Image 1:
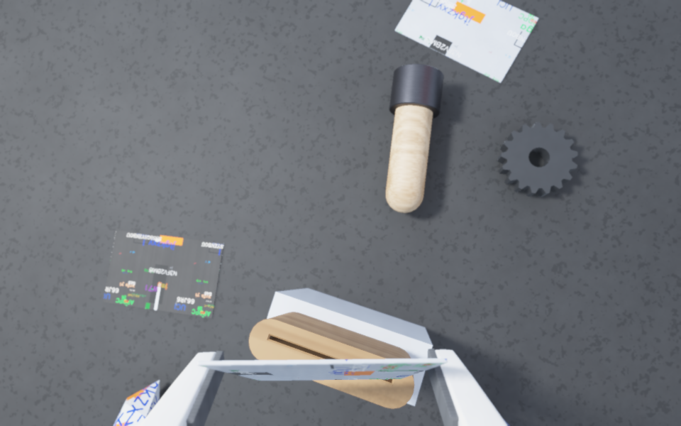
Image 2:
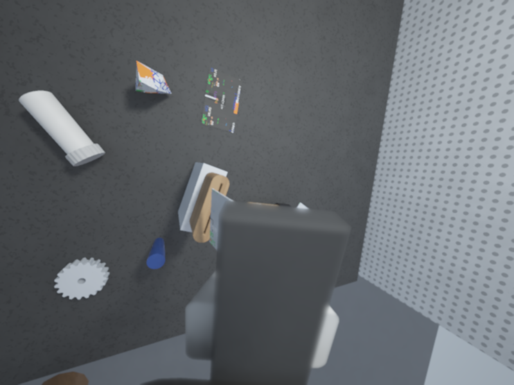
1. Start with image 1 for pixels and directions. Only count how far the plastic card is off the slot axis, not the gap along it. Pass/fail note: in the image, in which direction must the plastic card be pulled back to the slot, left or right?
Left
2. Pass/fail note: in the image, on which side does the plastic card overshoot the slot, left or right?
Right
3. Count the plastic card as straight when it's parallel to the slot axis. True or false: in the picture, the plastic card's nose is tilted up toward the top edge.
False
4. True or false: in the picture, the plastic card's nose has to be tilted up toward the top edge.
True
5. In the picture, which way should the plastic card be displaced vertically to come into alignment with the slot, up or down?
Up
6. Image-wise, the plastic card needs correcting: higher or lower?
Higher
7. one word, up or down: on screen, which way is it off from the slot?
down
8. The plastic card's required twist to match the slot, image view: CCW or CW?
CW
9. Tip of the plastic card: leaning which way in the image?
Left
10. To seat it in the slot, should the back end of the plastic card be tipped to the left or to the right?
left
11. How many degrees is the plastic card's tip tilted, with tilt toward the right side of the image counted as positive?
-7°
